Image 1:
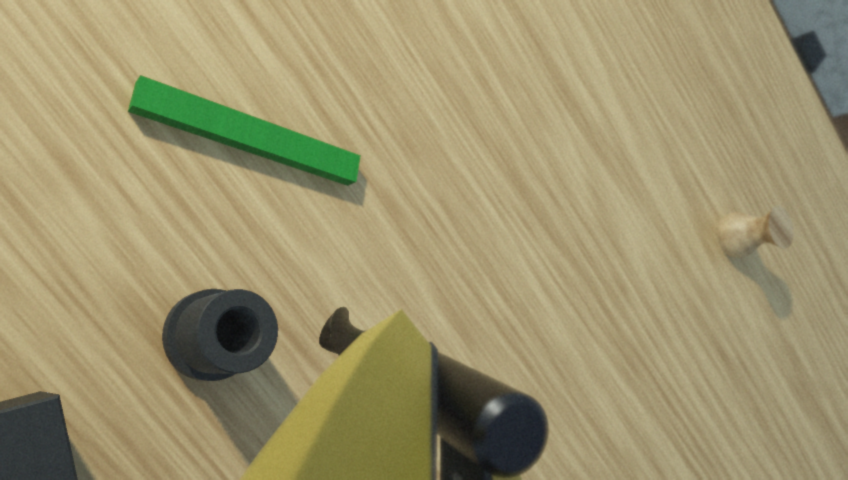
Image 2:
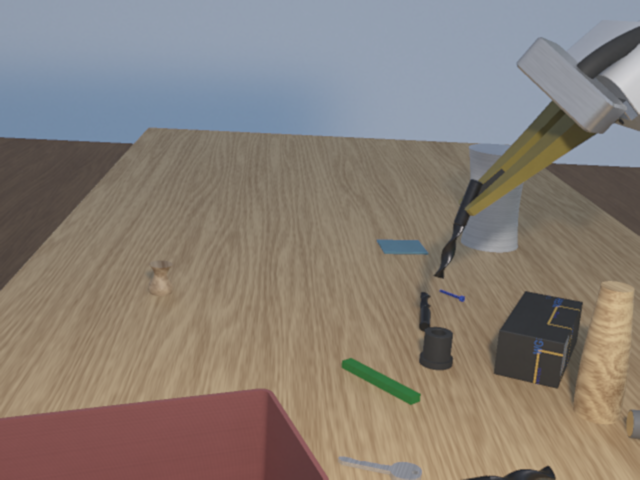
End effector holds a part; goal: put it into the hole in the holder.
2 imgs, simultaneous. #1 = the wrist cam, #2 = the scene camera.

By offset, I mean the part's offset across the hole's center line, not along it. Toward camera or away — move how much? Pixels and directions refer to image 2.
3.9 mm toward the camera.
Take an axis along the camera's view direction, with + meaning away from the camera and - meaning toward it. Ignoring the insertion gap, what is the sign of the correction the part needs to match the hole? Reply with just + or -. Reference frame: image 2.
-
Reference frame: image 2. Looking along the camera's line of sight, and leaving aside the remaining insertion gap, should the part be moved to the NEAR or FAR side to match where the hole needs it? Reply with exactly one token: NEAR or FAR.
NEAR
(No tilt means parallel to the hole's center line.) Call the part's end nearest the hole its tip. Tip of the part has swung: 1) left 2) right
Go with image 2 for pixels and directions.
1
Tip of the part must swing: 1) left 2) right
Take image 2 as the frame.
2
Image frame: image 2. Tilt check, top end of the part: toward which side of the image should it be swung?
Left
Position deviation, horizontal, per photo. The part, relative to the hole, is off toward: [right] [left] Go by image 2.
Left
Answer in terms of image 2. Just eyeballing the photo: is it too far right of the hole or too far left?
It's too far left.
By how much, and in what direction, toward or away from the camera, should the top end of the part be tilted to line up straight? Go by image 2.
6° toward the camera
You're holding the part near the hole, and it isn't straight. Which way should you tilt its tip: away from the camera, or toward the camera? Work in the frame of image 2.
away
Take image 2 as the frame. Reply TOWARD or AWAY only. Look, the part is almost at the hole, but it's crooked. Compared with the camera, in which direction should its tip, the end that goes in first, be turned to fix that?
AWAY
